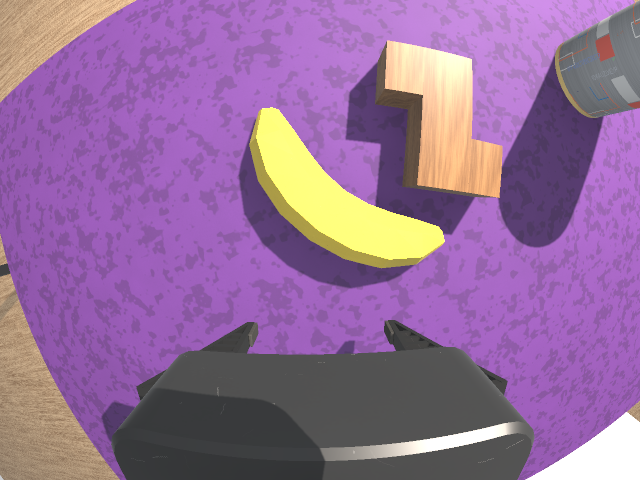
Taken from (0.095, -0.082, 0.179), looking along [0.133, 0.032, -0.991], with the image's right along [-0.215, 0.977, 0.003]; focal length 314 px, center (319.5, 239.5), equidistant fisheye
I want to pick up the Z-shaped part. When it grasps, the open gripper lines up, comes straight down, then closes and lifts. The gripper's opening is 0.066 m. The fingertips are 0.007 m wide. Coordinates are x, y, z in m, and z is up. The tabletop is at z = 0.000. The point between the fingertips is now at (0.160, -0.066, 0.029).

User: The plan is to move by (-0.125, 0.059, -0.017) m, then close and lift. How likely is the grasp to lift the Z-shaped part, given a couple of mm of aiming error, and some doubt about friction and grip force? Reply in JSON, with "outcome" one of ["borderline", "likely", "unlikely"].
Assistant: {"outcome": "borderline"}
